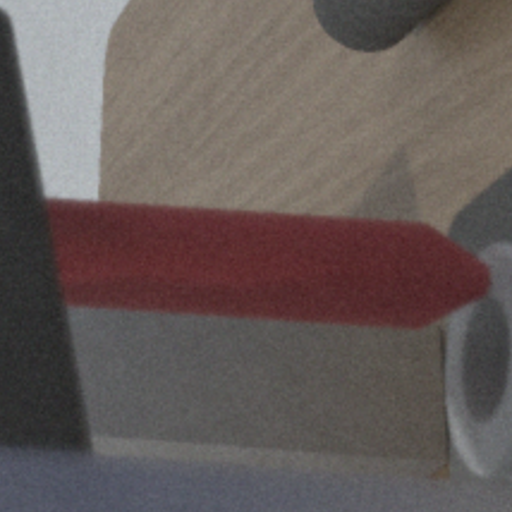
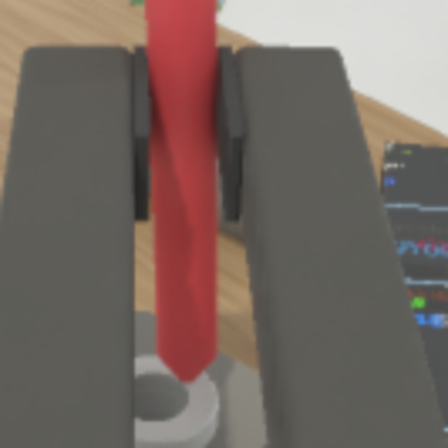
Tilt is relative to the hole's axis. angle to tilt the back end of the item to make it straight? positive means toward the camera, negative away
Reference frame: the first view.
+3°
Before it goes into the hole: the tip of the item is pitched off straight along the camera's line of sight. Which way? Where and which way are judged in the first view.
Toward the lens
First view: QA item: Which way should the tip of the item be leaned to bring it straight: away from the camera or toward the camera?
The tip should be leaned 3° away from the camera.
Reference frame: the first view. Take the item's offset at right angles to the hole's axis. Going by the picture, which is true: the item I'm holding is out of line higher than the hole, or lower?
higher
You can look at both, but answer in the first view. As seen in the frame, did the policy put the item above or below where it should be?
Above
